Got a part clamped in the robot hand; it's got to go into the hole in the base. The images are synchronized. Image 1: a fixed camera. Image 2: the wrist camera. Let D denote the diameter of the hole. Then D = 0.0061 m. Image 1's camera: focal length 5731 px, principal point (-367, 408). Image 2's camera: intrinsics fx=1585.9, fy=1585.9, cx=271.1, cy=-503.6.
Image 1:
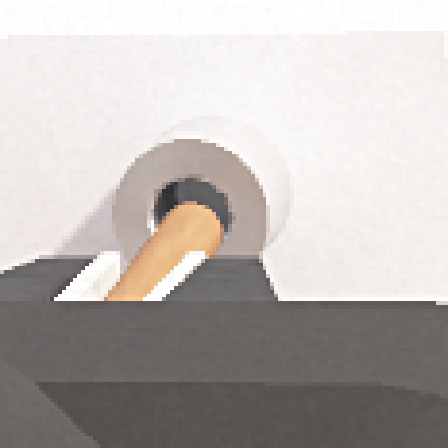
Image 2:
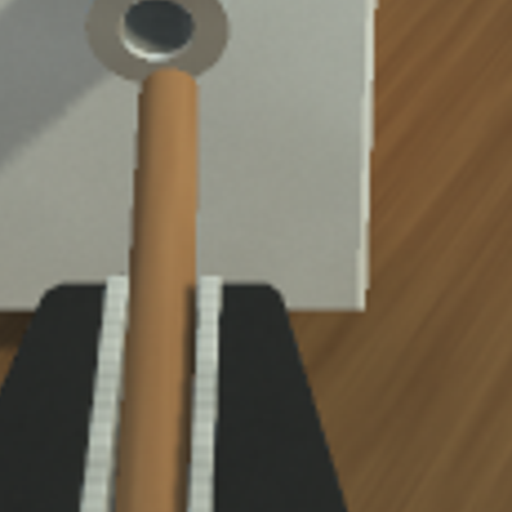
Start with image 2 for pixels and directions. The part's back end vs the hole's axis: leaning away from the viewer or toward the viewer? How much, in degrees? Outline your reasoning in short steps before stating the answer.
Tip at (169, 85)
30 mm back along its center line: (157, 421)
If it were straight, that would be at (142, 415)
The difference has a component of 5.1 px away from the viewer
At about 10.51 px/mm, that's 5.1 / 10.51 = 0.5 mm
Its back end leans asin(0.5 / 30) = 1° that way, so its tip points toward the viewer
Answer: 1 degree away
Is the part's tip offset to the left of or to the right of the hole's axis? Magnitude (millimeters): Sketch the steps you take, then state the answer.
Tip at (169, 85), hole at (157, 29)
Gap along the axis ≈ 6.8 mm
Pushed straight in, it lands at (173, 29)
Its miss has a component of 16.1 px to the right
Scale that way ≈ 11.43 px/mm
Offset = 16.1 / 11.43 = 1.4 mm
Answer: 1.4 mm right
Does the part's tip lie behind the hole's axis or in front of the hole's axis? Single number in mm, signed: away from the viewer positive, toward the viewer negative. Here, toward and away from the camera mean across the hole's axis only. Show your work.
Image 2: tip at (169, 85), hole at (157, 29)
Image 1: tip at (192, 232), hole at (190, 216)
Let g be the gap along the axis, d the offset away from image 2's camera, and s the offset to the right in image 2
s ≈ 1.4 mm
In image 2 it looks 4.3 mm out along the axis: 0.66 g + 0.75 d - 0.01 s = 4.3
In image 1 it looks 1.0 mm across the axis (right is positive): 0.64 d + 0.77 s = 1.0
Solving: g = 6.7 mm, d = -0.1 mm
Answer: -0.1
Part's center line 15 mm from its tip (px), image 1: (163, 273)
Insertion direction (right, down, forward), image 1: [0.27, -0.22, 0.94]
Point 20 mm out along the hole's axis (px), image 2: (139, 213)
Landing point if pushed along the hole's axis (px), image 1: (207, 216)
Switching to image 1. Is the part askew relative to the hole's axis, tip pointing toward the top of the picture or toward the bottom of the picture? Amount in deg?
1 degree up
